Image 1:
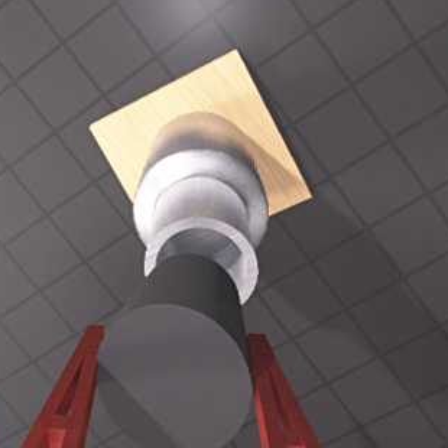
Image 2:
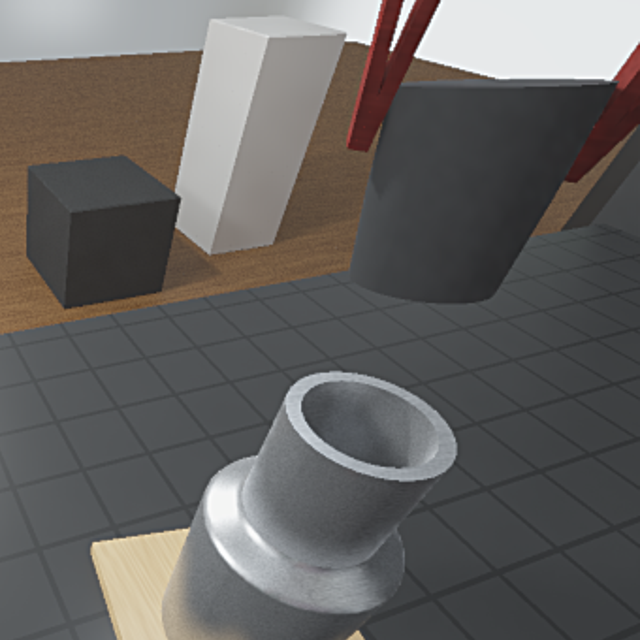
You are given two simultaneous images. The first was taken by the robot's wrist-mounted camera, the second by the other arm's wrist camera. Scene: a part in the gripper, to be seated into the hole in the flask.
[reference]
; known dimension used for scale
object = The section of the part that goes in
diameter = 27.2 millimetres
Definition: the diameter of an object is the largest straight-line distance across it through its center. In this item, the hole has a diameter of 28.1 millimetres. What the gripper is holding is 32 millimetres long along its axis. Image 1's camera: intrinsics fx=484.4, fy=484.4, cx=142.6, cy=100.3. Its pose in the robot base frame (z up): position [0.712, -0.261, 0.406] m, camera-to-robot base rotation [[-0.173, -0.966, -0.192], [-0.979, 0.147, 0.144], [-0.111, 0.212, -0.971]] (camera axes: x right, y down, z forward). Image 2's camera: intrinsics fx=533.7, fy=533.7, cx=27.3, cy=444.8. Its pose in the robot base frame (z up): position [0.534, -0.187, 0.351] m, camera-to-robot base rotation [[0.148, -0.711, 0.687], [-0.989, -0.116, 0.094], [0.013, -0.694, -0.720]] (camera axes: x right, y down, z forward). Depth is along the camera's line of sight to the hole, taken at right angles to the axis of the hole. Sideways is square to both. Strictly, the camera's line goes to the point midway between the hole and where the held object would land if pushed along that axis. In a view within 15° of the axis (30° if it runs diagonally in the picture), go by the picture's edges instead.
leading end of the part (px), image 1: [190, 301]
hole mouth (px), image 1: [200, 269]
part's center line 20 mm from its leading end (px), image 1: [179, 345]
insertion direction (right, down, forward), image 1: [0.11, -0.21, 0.97]
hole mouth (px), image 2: [367, 420]
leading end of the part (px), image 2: [418, 281]
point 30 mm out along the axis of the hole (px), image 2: [445, 300]
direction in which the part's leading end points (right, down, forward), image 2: [0.03, 0.81, 0.58]
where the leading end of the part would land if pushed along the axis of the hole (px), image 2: [351, 394]
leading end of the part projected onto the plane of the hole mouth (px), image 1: [192, 243]
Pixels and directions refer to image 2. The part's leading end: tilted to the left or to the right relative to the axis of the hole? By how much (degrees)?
9° right
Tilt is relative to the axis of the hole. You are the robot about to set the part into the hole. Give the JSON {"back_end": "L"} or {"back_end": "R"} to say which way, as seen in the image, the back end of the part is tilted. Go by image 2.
{"back_end": "L"}
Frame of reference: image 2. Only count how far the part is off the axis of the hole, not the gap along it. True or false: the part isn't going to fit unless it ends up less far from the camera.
True
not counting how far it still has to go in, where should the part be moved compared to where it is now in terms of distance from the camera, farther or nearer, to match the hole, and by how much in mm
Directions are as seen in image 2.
nearer, 7.0 mm
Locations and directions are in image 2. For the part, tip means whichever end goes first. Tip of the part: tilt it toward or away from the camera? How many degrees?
Away, 6°
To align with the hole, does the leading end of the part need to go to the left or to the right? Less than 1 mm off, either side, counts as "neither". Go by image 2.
right
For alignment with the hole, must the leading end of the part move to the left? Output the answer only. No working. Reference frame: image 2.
no
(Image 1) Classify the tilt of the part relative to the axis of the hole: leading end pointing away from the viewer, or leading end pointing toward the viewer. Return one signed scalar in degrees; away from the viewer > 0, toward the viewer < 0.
9
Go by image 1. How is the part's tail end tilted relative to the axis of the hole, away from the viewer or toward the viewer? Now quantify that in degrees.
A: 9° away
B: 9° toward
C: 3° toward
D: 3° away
B
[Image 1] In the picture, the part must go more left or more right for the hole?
More right
